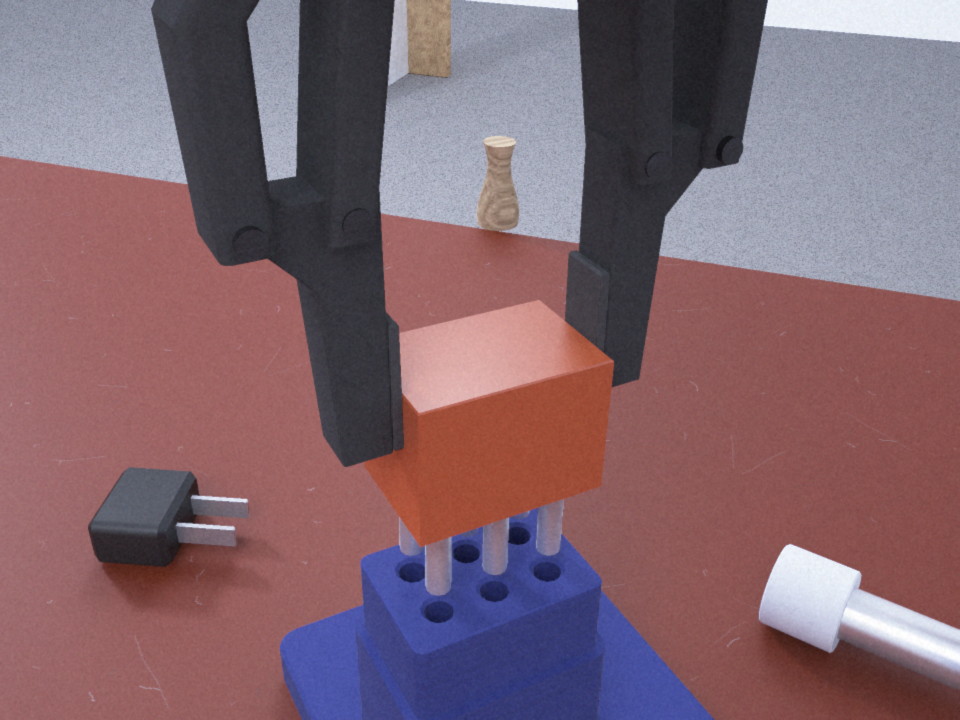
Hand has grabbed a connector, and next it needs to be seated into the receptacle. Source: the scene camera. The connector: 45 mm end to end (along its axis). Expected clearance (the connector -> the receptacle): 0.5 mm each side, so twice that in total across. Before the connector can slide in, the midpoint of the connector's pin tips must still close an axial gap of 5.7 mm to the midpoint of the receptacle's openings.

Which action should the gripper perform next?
It's lined up and straight, so push it straight in.
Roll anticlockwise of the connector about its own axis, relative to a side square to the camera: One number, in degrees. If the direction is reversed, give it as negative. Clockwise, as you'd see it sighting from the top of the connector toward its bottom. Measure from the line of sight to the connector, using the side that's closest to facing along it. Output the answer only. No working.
28.8
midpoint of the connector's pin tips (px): (480, 547)
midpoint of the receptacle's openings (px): (480, 569)
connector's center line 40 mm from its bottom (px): (484, 375)
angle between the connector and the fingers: 0.8 deg
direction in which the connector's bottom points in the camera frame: [-0.02, 0.85, 0.52]
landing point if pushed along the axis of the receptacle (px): (479, 568)
